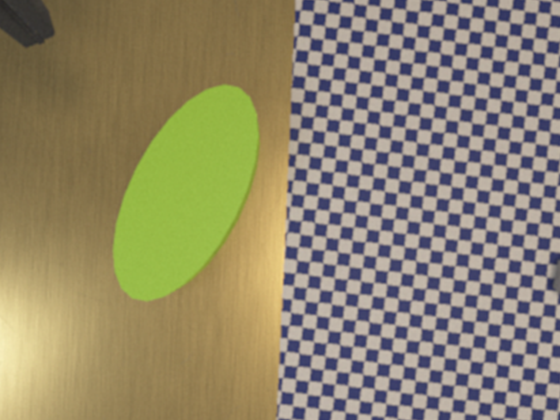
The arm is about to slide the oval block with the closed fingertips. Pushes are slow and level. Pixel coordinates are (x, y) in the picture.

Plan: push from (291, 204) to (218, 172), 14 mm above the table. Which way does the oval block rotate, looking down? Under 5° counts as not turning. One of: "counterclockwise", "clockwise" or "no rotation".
counterclockwise

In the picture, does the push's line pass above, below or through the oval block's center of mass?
Above it

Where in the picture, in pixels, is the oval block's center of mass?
(189, 194)

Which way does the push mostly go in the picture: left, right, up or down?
left
